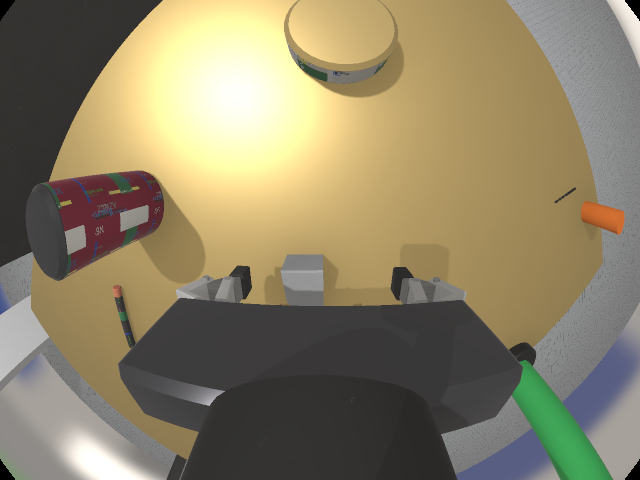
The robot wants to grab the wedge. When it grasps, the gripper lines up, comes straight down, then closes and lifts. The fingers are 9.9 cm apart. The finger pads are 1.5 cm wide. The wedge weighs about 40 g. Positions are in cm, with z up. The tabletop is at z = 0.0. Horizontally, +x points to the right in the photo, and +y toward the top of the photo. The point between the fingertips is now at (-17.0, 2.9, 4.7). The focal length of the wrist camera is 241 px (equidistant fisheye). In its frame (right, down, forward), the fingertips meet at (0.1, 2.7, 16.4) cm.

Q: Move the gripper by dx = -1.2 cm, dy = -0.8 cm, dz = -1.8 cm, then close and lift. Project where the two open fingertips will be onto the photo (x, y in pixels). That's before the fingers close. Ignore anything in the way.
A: (244, 276) and (370, 277)

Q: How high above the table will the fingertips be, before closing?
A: 2.9 cm

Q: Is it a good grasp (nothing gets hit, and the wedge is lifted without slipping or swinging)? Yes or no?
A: Yes

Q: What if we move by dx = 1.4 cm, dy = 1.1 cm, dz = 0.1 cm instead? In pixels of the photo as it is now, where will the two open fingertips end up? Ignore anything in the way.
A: (268, 264) and (412, 264)

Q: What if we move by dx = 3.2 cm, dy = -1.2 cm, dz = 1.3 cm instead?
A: (295, 303) and (436, 299)

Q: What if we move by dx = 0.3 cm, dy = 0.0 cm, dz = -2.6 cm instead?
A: (263, 263) and (387, 264)

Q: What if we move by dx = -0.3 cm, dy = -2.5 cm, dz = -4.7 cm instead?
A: (264, 280) and (372, 281)

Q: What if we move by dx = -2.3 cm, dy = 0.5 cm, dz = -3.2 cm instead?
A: (234, 254) and (354, 256)

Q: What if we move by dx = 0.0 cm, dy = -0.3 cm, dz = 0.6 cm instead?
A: (249, 284) and (393, 285)
